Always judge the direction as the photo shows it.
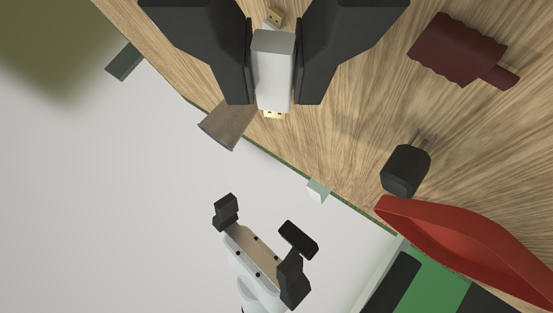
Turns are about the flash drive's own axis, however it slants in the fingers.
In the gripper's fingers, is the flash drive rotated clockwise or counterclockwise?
clockwise
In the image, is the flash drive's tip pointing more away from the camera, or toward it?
away
